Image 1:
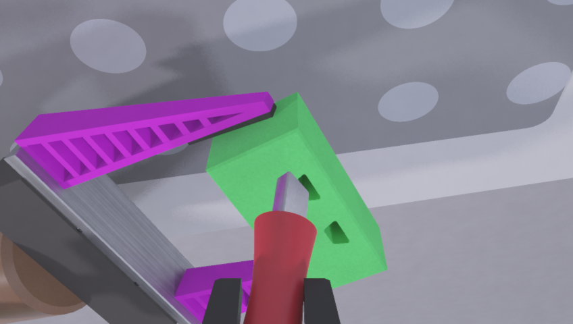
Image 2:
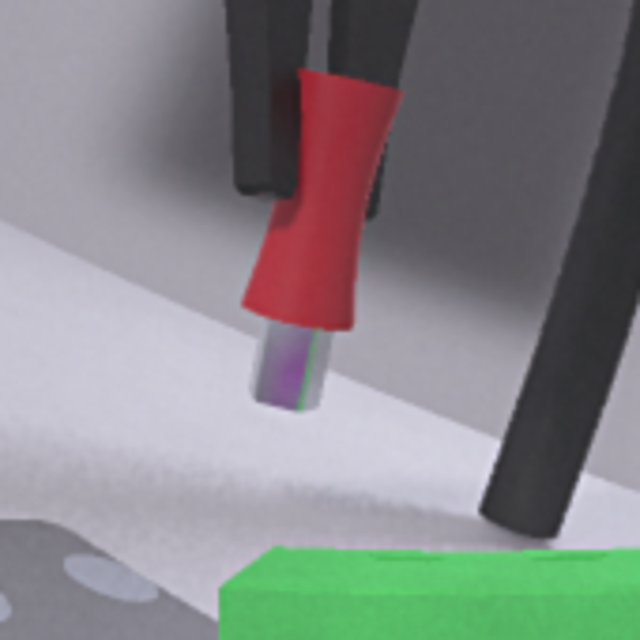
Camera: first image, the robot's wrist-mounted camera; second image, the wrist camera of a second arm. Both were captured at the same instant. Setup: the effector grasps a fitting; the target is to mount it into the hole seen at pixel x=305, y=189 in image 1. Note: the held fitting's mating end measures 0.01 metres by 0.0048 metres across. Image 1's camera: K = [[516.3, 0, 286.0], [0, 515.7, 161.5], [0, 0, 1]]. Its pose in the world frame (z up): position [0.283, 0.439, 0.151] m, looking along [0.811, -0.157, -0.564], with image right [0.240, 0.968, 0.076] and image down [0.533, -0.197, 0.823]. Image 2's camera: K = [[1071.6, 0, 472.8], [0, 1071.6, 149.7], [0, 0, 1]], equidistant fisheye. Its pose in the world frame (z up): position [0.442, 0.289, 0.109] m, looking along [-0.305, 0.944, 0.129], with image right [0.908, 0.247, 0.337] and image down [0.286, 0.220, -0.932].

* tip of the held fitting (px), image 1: (291, 183)
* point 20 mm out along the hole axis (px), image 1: (306, 238)
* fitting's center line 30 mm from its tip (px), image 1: (275, 304)
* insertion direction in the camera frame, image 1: [0.01, -0.59, 0.81]
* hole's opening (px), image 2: (408, 558)
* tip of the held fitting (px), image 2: (280, 403)
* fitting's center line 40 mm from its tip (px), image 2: (340, 106)
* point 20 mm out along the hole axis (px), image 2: (408, 402)
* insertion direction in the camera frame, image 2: [0.00, 0.97, -0.23]
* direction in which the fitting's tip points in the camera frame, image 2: [-0.21, 0.98, 0.01]
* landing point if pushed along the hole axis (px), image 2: (279, 549)
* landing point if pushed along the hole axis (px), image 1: (291, 138)
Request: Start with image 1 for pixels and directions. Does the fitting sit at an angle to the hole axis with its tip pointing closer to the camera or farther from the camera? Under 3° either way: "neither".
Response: closer
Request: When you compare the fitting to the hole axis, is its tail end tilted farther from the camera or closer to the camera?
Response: farther
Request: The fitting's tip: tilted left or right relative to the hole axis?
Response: right
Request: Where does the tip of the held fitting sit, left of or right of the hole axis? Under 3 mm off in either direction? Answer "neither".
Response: left
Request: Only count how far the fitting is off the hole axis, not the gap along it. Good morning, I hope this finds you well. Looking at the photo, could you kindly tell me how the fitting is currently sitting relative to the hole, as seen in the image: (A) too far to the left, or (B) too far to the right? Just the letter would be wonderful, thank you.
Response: A
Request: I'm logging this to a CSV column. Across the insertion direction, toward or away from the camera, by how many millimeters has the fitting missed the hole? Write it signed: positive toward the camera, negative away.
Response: 18
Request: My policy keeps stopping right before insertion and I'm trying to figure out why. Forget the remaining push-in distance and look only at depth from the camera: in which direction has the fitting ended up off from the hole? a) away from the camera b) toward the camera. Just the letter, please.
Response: b
